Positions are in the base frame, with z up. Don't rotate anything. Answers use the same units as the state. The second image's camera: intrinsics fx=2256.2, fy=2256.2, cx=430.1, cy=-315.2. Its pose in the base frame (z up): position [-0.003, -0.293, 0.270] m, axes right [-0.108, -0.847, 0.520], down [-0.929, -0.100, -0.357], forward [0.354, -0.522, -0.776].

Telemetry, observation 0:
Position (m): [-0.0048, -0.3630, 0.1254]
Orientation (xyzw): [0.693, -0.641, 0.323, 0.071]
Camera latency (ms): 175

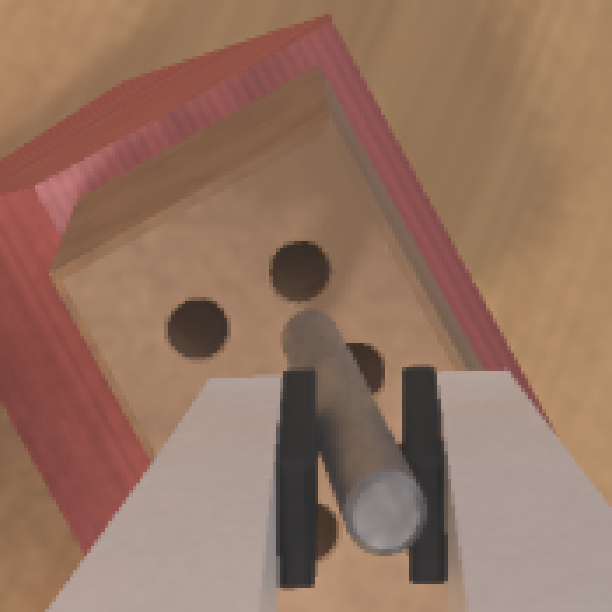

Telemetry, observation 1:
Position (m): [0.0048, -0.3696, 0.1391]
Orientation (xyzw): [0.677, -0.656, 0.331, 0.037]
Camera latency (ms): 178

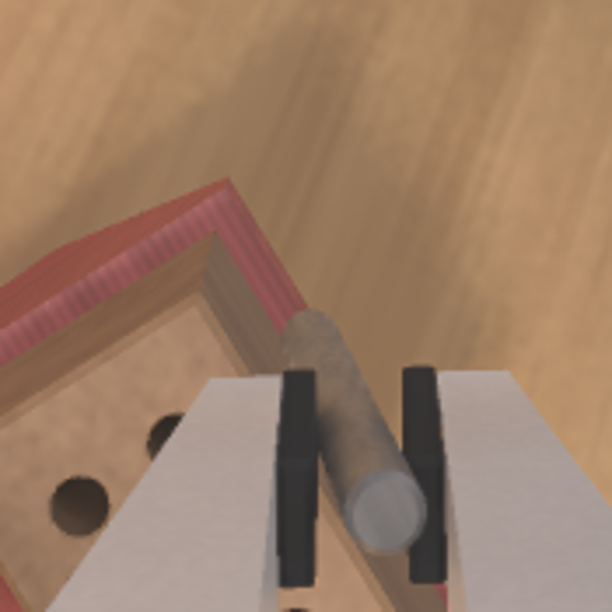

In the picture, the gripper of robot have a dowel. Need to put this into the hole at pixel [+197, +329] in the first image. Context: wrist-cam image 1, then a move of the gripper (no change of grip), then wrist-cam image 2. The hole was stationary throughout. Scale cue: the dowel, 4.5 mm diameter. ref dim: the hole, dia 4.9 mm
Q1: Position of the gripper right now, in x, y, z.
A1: [0.0048, -0.3696, 0.1391]
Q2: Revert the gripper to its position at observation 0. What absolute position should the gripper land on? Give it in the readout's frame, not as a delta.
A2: [-0.0048, -0.3630, 0.1254]
